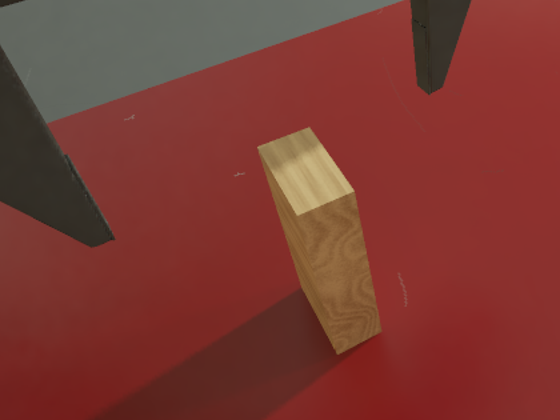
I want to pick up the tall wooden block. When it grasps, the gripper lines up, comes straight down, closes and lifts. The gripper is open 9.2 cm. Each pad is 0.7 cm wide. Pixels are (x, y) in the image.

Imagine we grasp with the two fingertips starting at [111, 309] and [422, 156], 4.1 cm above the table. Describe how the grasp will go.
It's held firmly, and lifts cleanly.
